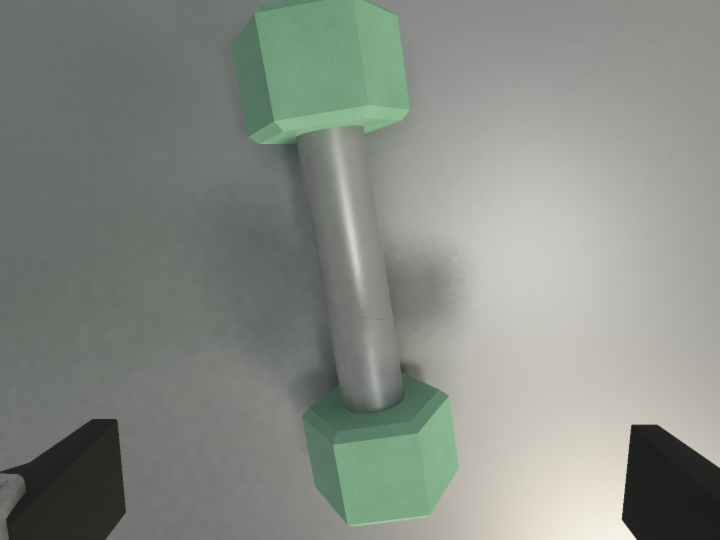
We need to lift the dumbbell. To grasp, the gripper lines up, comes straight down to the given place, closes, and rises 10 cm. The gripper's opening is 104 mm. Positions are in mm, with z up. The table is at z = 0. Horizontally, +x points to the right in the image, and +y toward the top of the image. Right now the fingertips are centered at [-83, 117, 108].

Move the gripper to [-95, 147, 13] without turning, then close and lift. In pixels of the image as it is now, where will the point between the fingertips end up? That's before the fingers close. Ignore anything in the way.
[340, 258]

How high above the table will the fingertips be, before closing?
13 mm

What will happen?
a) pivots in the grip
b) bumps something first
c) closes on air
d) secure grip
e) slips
d

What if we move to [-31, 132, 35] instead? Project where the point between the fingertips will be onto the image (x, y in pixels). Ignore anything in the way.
[521, 310]

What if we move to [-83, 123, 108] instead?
[371, 443]
